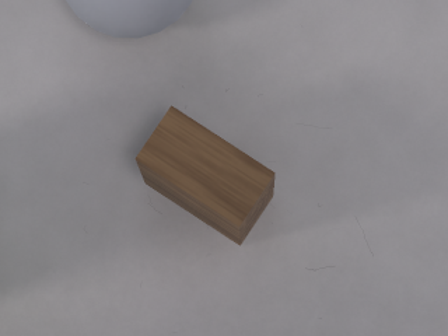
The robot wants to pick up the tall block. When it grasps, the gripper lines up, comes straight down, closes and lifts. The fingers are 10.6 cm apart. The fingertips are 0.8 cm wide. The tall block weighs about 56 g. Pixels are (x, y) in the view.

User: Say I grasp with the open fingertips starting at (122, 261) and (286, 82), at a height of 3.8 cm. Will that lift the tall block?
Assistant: Yes
